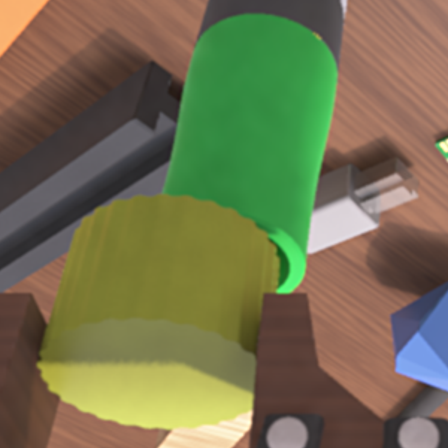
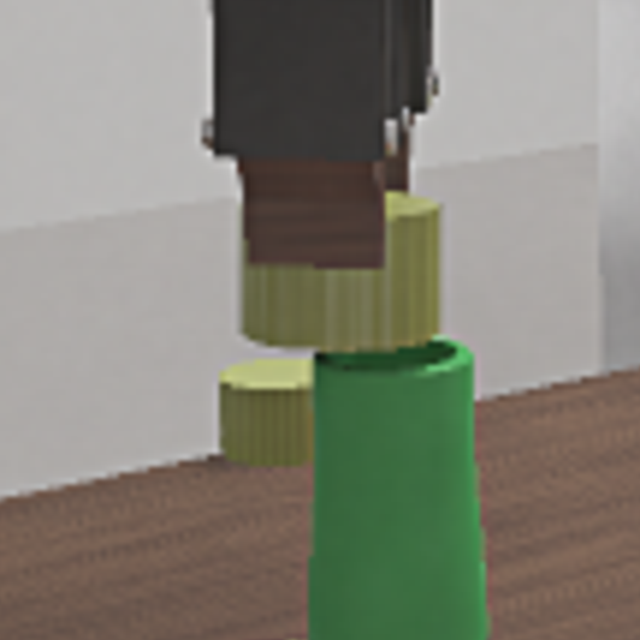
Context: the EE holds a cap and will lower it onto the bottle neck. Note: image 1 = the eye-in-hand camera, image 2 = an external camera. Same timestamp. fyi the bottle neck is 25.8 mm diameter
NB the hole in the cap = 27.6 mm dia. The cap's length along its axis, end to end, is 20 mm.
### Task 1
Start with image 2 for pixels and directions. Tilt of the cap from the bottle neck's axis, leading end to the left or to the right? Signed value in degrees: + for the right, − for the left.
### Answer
-1

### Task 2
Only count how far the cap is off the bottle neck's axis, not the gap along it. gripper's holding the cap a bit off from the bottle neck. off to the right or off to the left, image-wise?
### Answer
to the left

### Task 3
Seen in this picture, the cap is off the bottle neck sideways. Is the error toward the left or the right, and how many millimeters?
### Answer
Toward the left, 8.0 mm

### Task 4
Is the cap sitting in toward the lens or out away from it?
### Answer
in

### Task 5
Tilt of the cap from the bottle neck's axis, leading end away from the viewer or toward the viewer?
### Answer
Toward

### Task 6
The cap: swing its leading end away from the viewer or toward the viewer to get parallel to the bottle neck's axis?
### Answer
Away

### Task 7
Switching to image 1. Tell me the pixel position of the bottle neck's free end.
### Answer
[226, 263]

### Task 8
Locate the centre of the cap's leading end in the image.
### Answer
[177, 258]

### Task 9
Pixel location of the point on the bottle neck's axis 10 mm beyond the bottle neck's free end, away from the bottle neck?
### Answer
[215, 315]

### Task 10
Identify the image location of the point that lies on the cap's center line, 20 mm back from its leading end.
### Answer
[155, 378]

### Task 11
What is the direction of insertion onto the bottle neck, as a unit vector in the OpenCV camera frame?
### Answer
[0.05, -0.70, 0.71]

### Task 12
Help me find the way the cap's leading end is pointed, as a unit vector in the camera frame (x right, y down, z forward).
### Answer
[0.00, -0.72, 0.70]

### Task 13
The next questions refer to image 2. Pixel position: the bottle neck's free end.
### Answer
[392, 352]

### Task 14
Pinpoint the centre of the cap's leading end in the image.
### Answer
[340, 331]

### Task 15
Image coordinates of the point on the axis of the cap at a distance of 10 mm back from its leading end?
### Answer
[340, 268]

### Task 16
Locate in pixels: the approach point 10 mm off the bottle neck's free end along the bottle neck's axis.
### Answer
[390, 291]

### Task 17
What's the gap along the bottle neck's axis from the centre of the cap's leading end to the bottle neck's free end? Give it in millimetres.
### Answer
4.9 mm

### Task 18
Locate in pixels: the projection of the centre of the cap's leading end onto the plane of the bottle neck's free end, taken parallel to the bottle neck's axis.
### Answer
[341, 362]

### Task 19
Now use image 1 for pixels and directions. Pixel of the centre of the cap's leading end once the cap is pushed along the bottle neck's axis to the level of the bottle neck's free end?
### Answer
[183, 233]

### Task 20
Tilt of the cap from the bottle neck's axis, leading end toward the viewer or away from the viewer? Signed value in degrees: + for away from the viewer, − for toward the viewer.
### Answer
0
